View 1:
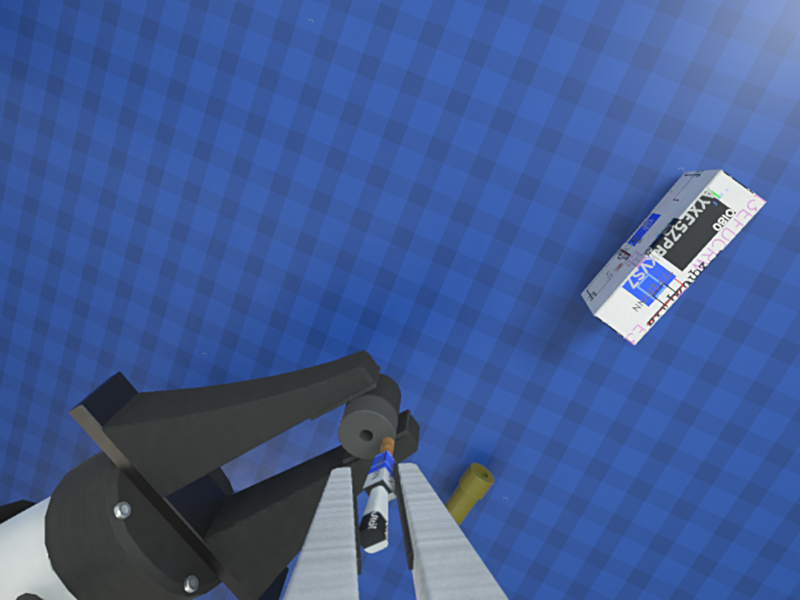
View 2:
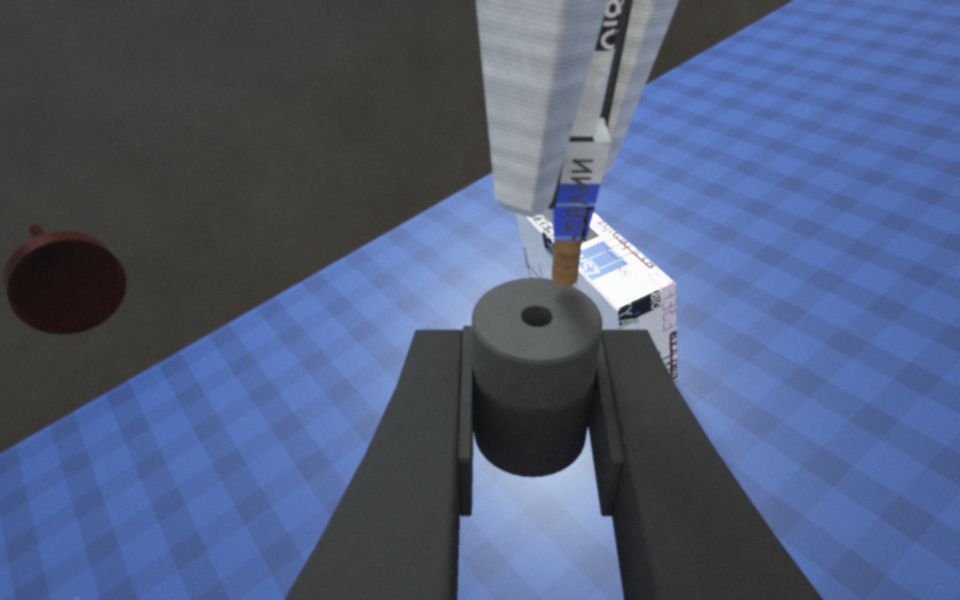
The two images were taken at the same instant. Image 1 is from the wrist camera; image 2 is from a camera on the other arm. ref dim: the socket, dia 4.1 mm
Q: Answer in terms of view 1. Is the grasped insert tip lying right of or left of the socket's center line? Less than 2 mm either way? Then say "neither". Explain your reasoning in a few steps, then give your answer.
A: Leading end at x=388, y=442, socket at x=366, y=435
Gap along the axis ≈ 1.9 mm
Pushed straight in, it lands at x=388, y=438
Its miss has a component of 22.7 px right
Scale that way ≈ 3.42 px/mm
Offset = 22.7 / 3.42 = 6.6 mm
=> Right
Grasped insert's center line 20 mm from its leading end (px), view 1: x=380, y=489
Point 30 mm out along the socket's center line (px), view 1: x=348, y=508
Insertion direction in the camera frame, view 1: [0.08, -0.35, 0.93]
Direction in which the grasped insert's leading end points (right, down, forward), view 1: [0.08, -0.36, 0.93]
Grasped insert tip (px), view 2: x=564, y=278
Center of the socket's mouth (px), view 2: x=536, y=315
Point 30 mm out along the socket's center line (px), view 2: x=550, y=92
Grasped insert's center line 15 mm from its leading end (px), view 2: x=574, y=179
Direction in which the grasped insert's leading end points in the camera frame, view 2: [0.00, 0.76, 0.65]
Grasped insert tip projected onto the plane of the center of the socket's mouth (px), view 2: x=563, y=289
